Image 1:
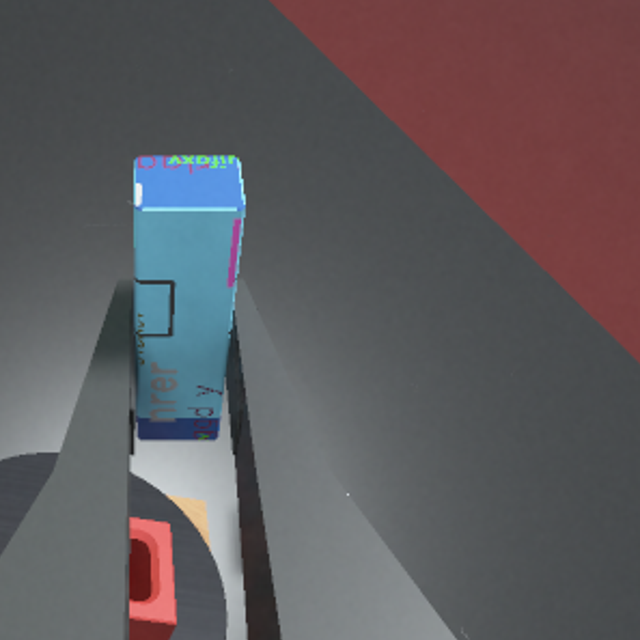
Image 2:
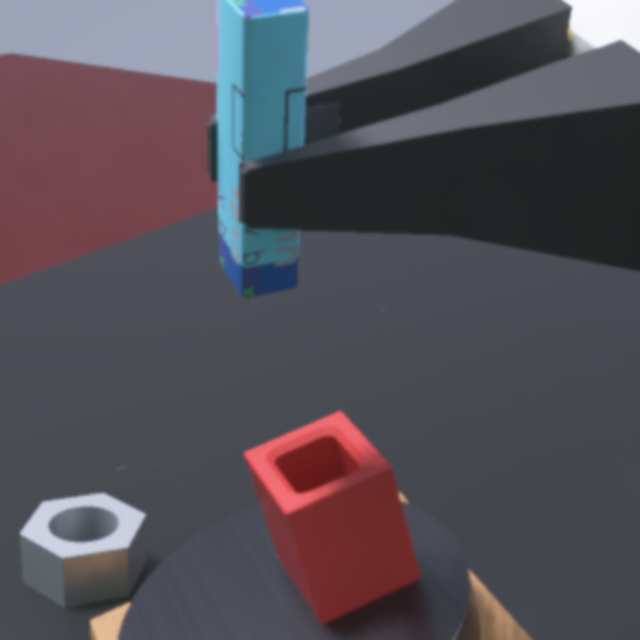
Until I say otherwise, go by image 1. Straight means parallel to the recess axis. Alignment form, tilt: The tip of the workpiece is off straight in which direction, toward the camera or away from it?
The tip is off straight by 16° away from the camera.
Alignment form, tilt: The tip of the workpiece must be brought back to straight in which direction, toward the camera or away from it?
The tip must be brought back 16° toward the camera.
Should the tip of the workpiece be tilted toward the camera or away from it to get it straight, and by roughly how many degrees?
Toward the camera, 16°
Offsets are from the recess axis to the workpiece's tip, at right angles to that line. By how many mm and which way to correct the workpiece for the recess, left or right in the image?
1.6 mm left
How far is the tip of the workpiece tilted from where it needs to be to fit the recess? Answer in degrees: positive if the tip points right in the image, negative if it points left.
+11°
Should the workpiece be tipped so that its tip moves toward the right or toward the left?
Its tip should move toward the left.
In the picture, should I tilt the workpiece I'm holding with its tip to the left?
Yes
